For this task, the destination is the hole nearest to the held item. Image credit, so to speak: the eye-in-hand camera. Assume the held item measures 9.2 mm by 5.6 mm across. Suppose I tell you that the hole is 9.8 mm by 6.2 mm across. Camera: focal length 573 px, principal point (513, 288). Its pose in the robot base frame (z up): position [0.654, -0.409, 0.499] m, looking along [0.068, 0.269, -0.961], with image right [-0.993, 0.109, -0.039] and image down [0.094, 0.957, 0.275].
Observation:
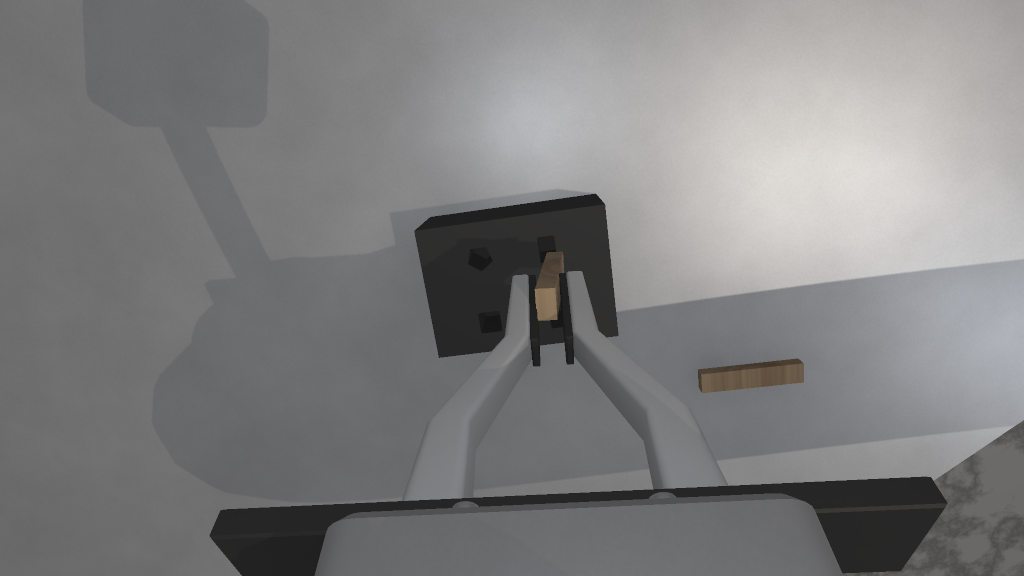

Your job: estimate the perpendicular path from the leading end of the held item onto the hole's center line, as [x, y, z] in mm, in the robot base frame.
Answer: [2.4, -3.0, 0.0]

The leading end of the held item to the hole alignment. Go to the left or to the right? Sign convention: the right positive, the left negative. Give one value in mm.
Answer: -2.7

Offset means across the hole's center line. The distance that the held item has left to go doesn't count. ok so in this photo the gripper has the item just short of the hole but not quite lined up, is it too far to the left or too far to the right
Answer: too far to the right

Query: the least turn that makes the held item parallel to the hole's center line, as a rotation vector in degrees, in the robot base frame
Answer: [0, -5, 0]

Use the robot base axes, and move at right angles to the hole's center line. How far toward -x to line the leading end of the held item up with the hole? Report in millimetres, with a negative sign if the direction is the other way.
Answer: -2.4

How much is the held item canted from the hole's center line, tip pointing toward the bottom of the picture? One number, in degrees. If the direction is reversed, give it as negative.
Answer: -1

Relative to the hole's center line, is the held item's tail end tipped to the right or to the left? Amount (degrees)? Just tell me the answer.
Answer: Left, 5 degrees

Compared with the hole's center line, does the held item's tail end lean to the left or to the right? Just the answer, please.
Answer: Left

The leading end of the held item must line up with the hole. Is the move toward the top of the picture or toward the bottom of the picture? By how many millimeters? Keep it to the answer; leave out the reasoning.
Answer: Up, 2.7 mm

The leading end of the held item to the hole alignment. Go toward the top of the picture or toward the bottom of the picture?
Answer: Up
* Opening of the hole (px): (547, 249)
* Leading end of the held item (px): (555, 264)
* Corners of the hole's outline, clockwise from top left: (536, 237), (554, 235), (557, 261), (540, 263)
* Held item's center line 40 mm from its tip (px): (546, 300)
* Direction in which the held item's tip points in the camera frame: [0.13, -0.29, 0.95]

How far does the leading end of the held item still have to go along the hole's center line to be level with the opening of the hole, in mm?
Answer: Unclear when looking along the axis: probably 0 to 19 mm. A side view would settle it.
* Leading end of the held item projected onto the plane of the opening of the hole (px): (554, 256)
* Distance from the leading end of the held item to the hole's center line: 3.9 mm
